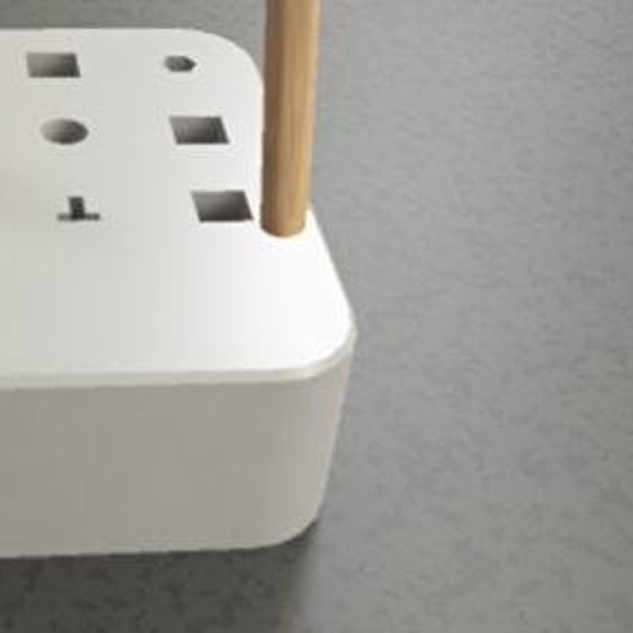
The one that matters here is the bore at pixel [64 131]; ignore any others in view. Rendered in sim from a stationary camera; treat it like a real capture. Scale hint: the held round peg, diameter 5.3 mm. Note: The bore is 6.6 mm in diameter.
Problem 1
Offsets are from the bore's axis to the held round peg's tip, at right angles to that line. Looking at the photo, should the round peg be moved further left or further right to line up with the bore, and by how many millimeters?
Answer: Further left, 27.2 mm
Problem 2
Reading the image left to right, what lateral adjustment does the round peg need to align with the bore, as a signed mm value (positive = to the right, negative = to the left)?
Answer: -27.2 mm
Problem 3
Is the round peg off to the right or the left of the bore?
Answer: It's off to the right.
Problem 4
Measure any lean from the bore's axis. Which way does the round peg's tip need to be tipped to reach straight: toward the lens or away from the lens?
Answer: Away from the lens, by 4°.
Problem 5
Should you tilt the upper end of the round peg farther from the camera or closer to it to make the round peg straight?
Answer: closer
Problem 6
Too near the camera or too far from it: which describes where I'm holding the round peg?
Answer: Too near the camera.
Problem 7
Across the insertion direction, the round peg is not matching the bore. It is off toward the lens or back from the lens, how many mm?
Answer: Toward the lens, 34.7 mm.
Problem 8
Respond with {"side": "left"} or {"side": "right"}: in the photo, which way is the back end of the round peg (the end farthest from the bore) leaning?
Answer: {"side": "left"}
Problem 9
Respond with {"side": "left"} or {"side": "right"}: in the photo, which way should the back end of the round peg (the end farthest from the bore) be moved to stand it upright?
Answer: {"side": "right"}
